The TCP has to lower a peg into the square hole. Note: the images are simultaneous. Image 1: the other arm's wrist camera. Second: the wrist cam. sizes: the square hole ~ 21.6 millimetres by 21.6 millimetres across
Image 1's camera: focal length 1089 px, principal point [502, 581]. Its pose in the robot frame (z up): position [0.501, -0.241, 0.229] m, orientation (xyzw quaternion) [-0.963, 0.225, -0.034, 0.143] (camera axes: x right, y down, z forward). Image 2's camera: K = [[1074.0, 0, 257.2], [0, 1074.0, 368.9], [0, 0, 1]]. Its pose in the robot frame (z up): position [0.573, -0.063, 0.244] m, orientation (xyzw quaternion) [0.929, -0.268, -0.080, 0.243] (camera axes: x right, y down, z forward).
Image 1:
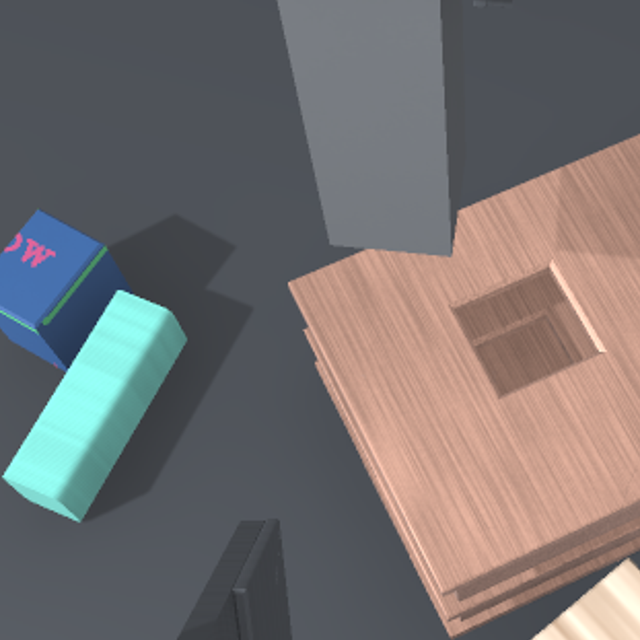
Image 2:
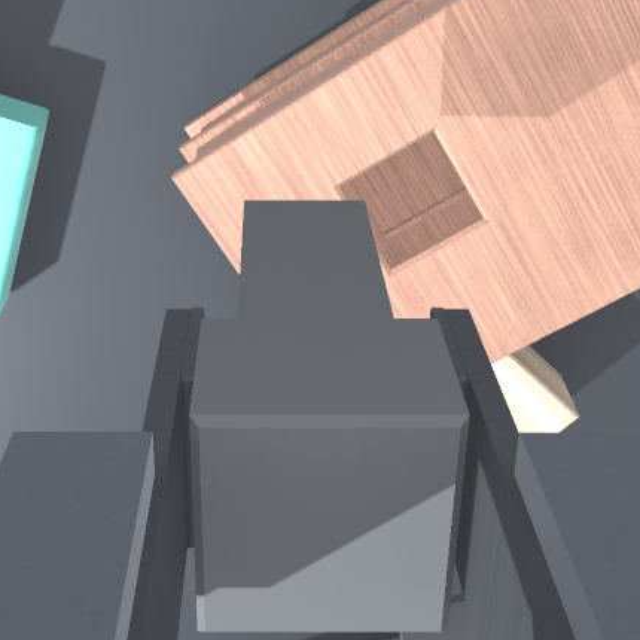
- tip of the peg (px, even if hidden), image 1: [399, 204]
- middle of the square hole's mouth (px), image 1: [526, 327]
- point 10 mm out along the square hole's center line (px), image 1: [527, 300]
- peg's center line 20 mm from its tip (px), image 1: [390, 120]
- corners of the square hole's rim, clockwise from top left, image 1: [453, 305], [550, 263], [599, 349], [501, 393]
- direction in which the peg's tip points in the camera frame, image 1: [-0.02, 0.32, 0.95]
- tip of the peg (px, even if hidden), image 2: [303, 254]
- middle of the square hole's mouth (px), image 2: [412, 204]
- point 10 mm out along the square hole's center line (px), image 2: [418, 222]
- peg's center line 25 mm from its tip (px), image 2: [307, 312]
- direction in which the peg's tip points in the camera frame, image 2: [0.01, -0.46, 0.89]
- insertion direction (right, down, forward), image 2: [0.02, -0.49, 0.87]
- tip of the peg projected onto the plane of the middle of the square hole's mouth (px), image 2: [300, 190]
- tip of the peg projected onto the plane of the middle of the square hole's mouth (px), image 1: [414, 304]
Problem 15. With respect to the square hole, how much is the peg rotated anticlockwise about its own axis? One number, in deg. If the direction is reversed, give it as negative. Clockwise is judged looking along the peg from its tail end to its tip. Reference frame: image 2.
-32
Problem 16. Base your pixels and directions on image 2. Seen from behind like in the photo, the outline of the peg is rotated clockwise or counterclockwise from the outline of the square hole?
clockwise
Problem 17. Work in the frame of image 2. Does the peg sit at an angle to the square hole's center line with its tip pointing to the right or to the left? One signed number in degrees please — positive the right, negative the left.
-1
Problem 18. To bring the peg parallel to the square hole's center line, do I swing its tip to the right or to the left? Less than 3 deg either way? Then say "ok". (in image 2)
ok
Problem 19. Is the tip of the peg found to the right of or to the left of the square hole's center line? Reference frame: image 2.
left
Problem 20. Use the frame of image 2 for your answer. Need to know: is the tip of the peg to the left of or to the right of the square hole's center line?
left
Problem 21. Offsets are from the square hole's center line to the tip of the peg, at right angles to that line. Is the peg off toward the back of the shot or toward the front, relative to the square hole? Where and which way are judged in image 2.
Toward the front
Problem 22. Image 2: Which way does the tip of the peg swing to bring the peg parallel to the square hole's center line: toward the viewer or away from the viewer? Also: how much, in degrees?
toward, 2 deg
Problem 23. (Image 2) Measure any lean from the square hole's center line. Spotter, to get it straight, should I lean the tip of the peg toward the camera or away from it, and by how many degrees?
Toward the camera, 2°
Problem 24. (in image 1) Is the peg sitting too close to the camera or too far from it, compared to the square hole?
Too far
